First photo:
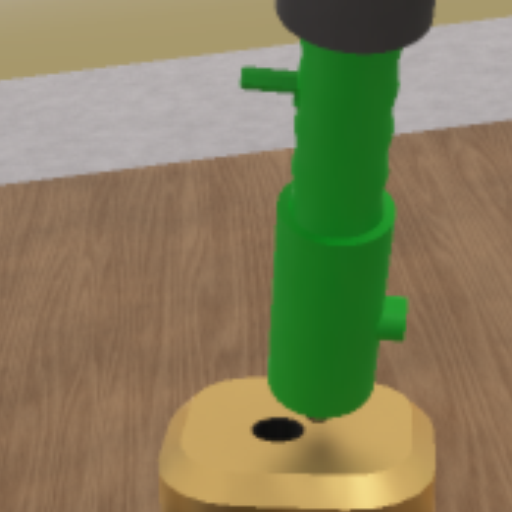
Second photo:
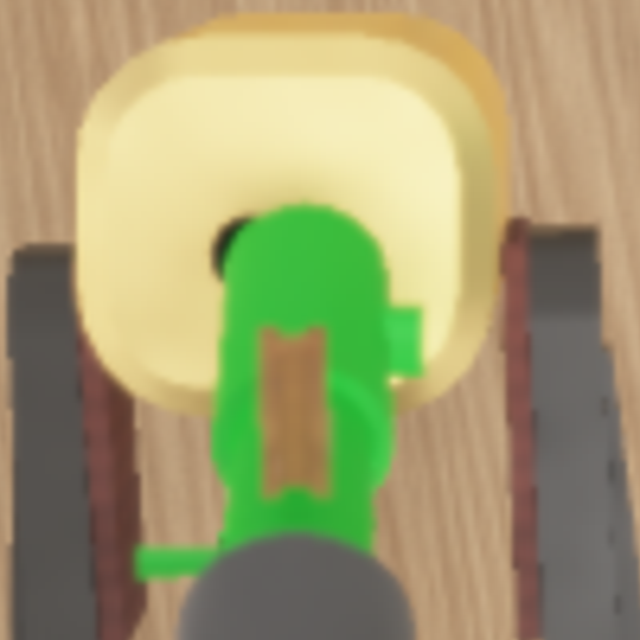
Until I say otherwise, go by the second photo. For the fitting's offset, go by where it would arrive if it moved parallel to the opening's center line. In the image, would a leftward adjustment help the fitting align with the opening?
Yes

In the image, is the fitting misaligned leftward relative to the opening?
No

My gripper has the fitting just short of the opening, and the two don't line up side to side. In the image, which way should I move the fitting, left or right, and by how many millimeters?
Left, 4 mm

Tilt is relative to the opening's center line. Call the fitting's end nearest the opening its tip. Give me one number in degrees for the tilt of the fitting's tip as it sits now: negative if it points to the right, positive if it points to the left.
+4.3°

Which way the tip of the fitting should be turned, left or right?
It should be turned to the right.

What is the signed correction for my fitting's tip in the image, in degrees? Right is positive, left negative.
4.3°

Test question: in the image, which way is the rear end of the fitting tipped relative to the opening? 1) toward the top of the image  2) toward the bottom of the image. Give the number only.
2

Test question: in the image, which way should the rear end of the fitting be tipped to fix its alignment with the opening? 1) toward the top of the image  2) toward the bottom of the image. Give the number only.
1

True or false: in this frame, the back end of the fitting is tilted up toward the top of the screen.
False

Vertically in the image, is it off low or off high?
High

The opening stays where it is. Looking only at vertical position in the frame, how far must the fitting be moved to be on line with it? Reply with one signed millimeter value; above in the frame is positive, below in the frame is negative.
-1 mm

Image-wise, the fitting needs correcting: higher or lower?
Lower
